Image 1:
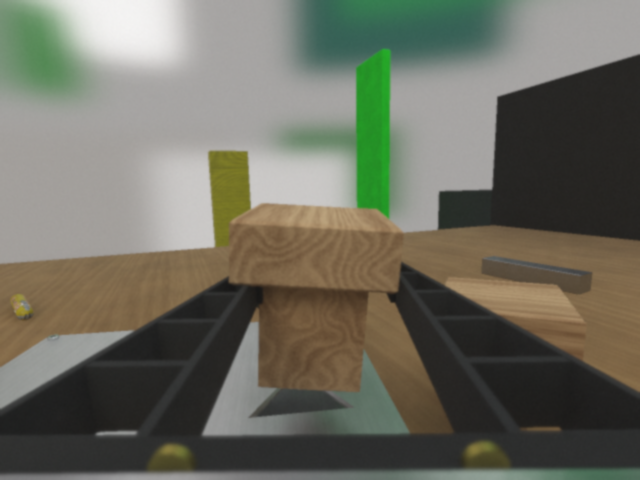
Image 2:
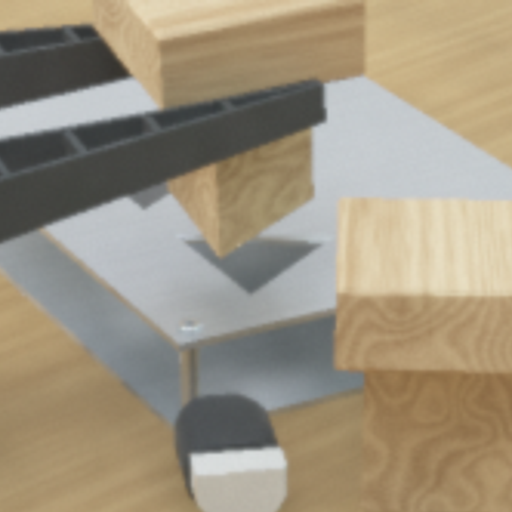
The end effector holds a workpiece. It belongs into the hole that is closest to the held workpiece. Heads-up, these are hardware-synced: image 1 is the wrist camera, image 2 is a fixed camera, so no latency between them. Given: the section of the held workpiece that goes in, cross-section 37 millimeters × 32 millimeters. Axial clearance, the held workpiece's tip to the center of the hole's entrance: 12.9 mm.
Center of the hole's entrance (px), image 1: (300, 395)
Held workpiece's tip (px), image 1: (310, 374)
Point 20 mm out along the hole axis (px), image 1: (298, 350)
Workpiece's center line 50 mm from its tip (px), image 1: (316, 250)
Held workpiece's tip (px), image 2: (234, 217)
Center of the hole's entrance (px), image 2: (253, 254)
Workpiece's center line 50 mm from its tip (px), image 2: (226, 27)
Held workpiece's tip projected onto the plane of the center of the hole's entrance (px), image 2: (234, 266)
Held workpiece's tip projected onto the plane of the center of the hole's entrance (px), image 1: (310, 404)
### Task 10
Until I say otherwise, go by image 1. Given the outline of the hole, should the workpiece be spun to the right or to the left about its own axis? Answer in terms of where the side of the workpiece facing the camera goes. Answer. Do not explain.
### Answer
Right
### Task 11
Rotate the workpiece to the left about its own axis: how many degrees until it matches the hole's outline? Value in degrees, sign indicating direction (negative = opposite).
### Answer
-8
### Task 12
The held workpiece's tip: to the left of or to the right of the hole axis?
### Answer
Right
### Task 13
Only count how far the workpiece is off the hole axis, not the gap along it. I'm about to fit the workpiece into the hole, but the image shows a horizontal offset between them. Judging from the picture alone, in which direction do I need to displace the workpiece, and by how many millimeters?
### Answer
Left, 4.2 mm.
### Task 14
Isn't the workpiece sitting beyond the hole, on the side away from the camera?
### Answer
No
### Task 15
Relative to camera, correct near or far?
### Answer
Far
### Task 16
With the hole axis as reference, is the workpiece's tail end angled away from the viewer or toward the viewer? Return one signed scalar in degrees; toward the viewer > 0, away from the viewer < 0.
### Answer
4
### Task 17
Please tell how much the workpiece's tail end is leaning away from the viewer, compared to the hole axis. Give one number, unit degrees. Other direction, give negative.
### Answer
-4
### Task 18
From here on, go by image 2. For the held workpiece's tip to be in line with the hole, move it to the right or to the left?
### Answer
Right
